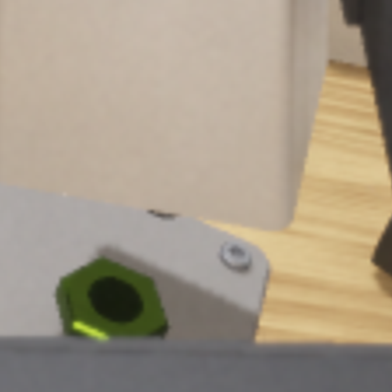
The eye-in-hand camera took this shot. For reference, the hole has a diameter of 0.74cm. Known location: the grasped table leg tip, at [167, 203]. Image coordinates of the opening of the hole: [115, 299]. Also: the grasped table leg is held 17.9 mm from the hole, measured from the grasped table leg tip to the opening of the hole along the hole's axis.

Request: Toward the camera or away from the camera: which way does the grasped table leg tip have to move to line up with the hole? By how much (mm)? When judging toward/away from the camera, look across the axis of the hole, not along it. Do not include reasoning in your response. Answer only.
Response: Away, 1 mm

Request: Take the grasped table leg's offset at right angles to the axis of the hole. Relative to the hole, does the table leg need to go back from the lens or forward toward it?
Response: Back from the lens, 1 mm.
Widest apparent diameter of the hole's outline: 59 px
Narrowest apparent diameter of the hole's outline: 42 px
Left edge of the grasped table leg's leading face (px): [144, 198]
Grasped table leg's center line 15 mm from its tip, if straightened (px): [205, 106]
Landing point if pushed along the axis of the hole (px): [124, 309]
